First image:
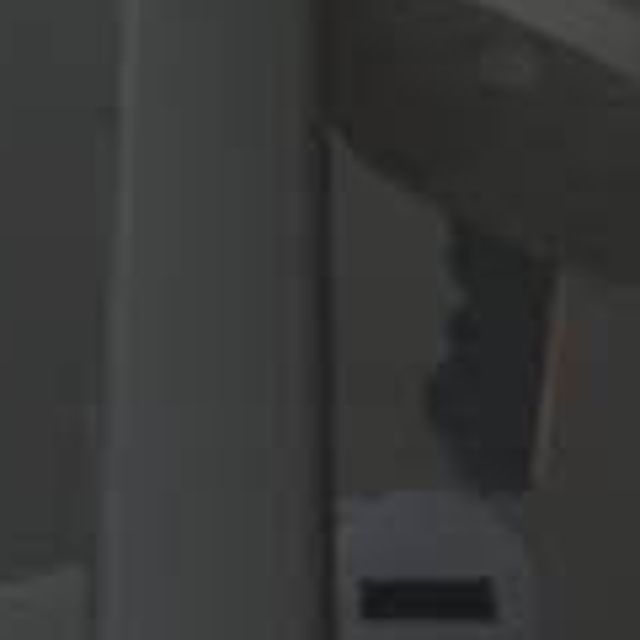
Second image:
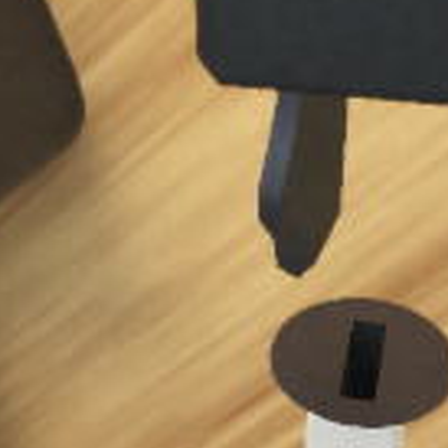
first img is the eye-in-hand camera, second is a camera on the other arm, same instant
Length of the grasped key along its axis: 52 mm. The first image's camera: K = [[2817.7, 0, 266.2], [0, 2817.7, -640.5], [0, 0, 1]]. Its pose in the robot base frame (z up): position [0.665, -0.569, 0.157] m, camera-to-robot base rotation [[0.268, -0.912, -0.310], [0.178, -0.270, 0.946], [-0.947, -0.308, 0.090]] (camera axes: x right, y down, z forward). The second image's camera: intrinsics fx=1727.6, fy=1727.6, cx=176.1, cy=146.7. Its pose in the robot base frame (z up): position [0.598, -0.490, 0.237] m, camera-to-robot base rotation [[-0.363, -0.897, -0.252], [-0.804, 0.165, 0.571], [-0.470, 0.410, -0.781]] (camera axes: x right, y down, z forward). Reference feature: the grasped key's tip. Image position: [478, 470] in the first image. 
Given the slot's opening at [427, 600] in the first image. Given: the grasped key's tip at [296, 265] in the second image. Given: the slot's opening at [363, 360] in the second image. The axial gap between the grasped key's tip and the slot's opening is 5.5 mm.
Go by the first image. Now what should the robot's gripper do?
Swing the grasped key's rear end 2° to the right, pivoting on its tip. Turn it 29° anticlockwise, as seen from its rear end. Shift the grasped key 1.7 mm to the left and 6.0 mm nearer to the camera. Then push it straight in.

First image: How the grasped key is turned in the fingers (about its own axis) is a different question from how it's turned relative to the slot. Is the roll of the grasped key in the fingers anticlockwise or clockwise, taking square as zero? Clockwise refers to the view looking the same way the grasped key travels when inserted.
clockwise

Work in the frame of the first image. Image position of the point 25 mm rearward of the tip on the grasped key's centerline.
[495, 271]

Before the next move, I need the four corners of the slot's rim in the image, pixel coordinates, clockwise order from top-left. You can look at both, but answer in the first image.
[358, 578], [493, 580], [496, 623], [359, 621]

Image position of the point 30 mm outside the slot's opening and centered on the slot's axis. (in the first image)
[463, 371]

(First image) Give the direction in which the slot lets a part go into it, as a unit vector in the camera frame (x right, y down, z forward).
[-0.02, 0.71, 0.70]

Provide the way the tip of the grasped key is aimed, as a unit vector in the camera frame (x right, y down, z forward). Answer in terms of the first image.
[0.02, 0.71, 0.71]

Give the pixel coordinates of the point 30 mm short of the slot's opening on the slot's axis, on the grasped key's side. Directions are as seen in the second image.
[394, 3]

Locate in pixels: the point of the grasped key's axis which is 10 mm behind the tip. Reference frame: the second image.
[302, 157]

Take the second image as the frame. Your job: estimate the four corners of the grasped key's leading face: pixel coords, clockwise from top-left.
[276, 267], [295, 251], [316, 262], [297, 279]

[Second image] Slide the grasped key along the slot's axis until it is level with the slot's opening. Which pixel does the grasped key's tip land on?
[293, 322]

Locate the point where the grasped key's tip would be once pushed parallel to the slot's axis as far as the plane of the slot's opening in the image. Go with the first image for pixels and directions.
[471, 509]

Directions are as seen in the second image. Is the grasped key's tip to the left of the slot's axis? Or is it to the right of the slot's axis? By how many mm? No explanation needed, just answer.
5.2 mm left

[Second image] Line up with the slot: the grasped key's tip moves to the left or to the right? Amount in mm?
5.2 mm right

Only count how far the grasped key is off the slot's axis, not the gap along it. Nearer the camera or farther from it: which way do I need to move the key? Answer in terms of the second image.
Nearer the camera.

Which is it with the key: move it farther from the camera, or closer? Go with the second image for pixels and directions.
Move it closer to the camera, 3.4 mm.
